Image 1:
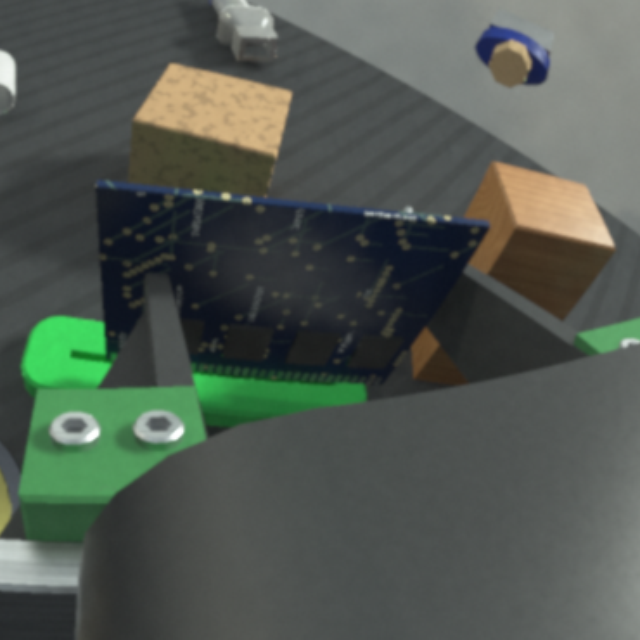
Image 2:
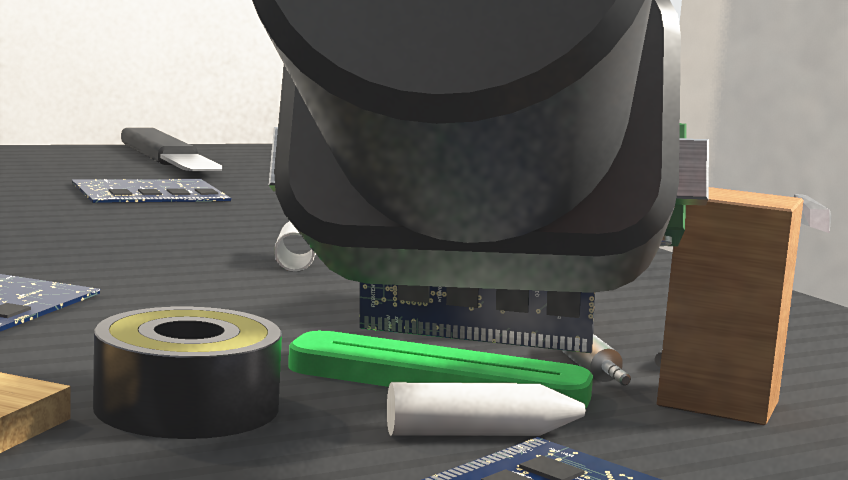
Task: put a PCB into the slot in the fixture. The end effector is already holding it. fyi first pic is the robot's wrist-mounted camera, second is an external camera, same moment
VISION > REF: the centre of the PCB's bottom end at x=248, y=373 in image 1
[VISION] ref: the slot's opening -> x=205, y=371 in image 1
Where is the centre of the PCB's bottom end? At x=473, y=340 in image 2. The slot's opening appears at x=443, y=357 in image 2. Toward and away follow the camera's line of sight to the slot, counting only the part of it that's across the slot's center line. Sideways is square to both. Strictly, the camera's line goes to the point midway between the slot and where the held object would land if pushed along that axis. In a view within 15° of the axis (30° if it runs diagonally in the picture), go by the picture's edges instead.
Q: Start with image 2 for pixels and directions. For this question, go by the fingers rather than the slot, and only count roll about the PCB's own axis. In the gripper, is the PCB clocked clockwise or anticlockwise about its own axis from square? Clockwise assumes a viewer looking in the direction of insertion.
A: clockwise
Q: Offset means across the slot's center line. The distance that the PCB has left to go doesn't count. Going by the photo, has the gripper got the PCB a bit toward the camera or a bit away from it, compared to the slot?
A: A bit toward the camera, 6.3 mm.
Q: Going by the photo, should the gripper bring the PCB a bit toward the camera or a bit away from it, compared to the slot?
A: A bit away from the camera, 6.3 mm.
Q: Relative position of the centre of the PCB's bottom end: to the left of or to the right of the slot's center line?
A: right
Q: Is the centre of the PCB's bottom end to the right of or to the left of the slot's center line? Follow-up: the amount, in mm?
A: right, 8.0 mm
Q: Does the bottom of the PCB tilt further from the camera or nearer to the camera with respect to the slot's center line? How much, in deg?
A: further, 4 degrees
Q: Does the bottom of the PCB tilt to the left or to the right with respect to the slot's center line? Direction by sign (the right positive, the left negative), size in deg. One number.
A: 3
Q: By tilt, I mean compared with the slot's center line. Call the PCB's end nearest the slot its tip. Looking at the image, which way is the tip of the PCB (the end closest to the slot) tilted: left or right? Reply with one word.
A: right
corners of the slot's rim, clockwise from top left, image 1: x=72, y=350, x=332, y=377, x=333, y=385, x=71, y=357
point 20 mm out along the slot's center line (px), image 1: x=218, y=323
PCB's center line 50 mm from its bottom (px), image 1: x=297, y=233
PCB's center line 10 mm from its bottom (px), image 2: x=473, y=305
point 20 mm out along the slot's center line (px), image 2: x=448, y=288
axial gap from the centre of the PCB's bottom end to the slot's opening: 7.5 mm
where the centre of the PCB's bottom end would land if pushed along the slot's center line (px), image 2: x=471, y=365
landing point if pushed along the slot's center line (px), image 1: x=241, y=389
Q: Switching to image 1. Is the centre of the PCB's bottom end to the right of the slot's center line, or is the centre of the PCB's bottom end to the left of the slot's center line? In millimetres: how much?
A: right, 9.9 mm
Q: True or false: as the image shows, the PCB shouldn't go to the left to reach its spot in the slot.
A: False
